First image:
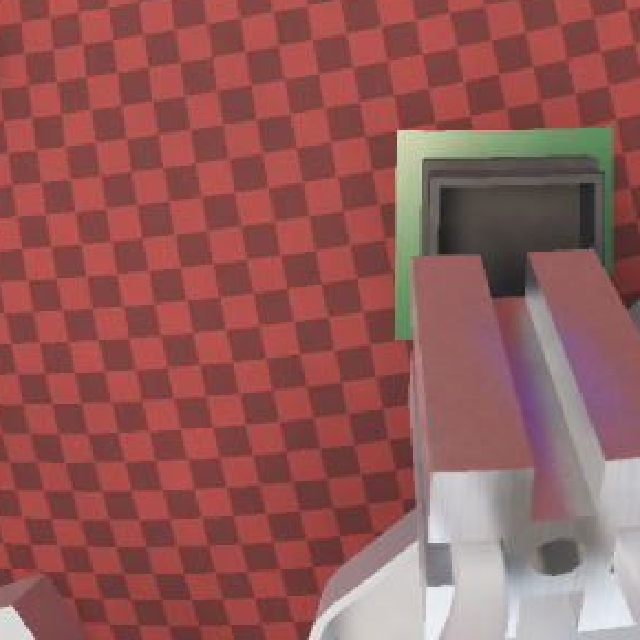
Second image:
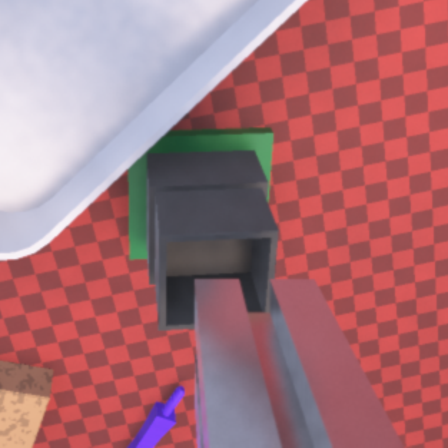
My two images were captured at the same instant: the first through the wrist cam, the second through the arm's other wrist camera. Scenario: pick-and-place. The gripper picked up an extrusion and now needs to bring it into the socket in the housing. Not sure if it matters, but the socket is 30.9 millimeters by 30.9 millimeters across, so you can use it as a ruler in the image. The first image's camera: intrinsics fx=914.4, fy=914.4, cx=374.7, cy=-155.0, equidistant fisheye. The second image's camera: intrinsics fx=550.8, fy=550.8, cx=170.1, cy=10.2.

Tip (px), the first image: (499, 330)
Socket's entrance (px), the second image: (217, 282)
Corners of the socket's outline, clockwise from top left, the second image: (166, 242), (271, 237), (264, 320), (165, 326)
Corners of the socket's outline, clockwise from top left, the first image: (439, 186), (594, 183), (592, 332), (437, 336)
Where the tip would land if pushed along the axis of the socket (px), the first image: (493, 300)
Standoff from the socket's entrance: 27.1 mm
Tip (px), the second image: (254, 338)
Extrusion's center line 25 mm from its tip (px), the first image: (521, 412)
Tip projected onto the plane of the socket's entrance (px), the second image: (233, 259)
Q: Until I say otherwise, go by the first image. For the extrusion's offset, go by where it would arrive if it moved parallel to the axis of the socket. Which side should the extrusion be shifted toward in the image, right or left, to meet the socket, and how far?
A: Right, 4.7 mm
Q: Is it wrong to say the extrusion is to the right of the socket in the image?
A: Yes
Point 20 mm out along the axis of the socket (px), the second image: (229, 340)
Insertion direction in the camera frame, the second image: [-0.08, -0.30, 0.95]
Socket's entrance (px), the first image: (516, 261)
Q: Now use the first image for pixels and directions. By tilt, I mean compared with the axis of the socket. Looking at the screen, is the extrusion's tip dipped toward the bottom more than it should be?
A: No
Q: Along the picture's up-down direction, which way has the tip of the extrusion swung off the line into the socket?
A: Upward
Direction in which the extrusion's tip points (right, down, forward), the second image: [0.00, 0.00, 1.00]
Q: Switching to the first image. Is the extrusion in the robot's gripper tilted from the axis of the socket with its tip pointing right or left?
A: Left
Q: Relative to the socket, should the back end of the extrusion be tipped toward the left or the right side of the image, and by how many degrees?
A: Toward the left side, 4 degrees
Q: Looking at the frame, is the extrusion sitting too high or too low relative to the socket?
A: Too low
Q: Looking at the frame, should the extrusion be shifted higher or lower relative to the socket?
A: Higher
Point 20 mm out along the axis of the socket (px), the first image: (524, 277)
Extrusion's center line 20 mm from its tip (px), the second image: (268, 394)
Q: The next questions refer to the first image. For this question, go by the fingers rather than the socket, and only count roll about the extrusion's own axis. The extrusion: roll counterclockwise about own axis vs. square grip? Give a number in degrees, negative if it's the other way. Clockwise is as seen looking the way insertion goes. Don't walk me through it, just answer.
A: 0
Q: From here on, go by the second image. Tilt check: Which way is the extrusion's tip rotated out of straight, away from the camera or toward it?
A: The tip is rotated 18° away from the camera.
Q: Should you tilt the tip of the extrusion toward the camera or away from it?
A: toward
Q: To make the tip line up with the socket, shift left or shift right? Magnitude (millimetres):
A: 6.3 mm left
